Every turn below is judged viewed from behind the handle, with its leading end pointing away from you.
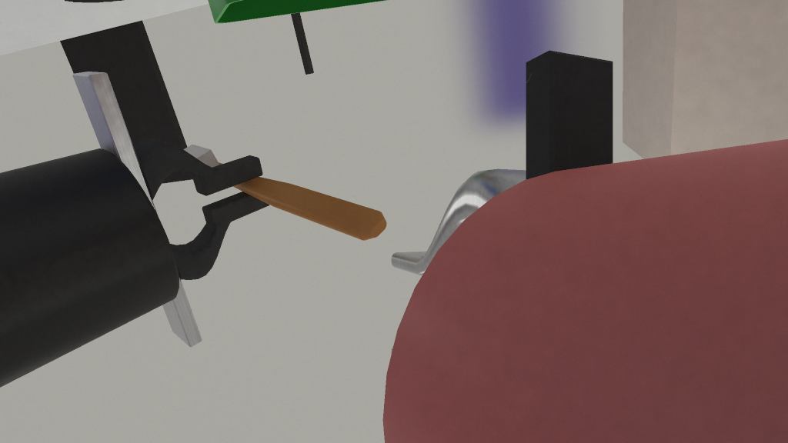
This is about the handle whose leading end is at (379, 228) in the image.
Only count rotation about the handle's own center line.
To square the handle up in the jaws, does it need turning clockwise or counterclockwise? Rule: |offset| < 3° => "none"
counterclockwise
